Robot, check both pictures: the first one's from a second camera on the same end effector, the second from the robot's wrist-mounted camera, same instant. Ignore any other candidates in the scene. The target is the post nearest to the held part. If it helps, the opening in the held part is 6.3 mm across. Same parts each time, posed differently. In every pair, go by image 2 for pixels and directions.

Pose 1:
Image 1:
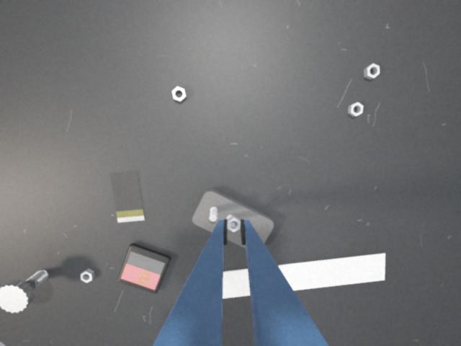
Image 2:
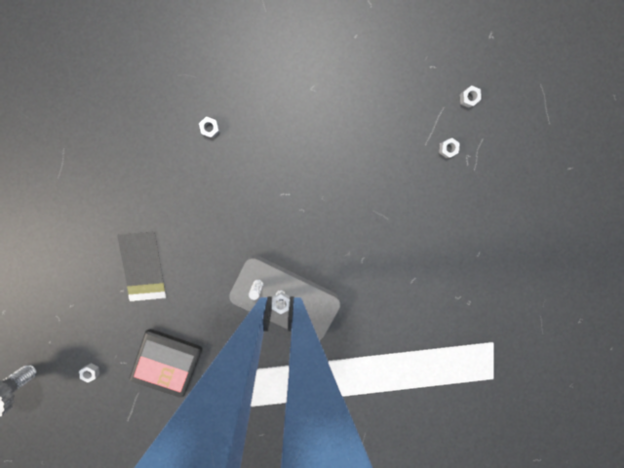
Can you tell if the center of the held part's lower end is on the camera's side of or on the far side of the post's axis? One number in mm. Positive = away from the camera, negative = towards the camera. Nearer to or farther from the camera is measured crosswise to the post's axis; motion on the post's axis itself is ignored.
-4.3
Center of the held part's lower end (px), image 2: [281, 301]
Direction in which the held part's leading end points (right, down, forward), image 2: [0.00, -0.16, 0.99]

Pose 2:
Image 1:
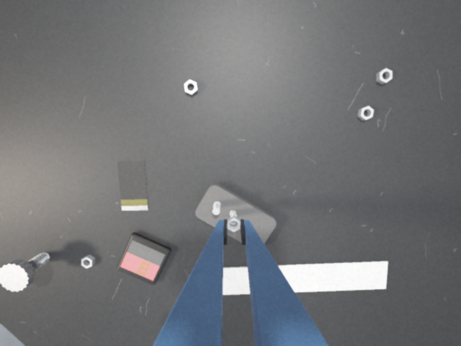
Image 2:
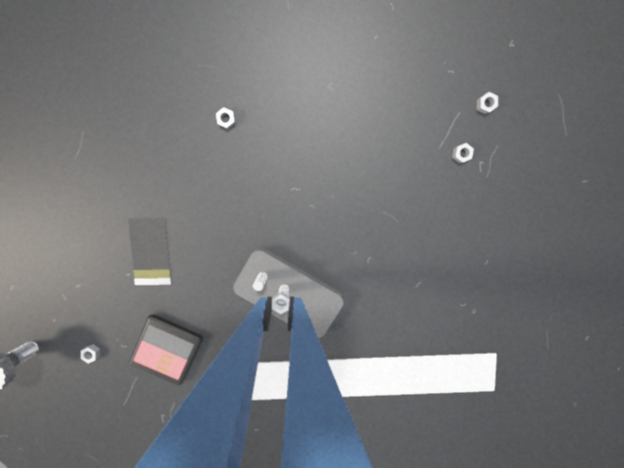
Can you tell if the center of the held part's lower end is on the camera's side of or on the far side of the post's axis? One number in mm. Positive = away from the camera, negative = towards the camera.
0.0
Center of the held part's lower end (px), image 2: [281, 301]
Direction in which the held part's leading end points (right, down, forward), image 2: [0.00, -0.16, 0.99]
